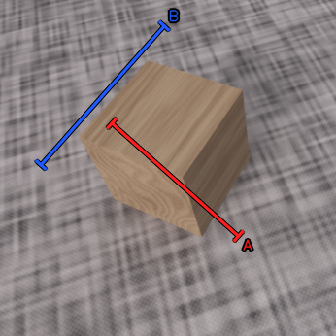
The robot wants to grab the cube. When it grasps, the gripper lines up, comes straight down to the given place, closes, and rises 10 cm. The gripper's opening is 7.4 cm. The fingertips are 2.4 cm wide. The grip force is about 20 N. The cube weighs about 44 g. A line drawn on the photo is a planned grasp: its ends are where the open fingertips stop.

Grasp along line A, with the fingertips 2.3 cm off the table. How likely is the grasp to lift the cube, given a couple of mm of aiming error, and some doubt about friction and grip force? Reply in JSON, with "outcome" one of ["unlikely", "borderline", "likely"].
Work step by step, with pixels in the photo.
Open fingertips: (111, 123) and (238, 236)
Way in: clear.
The fingers overlap it by 1.9 cm from their tips.
Width at the pads: 4.8 cm
Once gripped, the pads press on it about 10° from head-on.
Weight: about 44 g
Center of mass: (174, 148), 1.1 cm horizontally from the middle of where it's gripped
The pads can hold that.
Answer: {"outcome": "likely"}
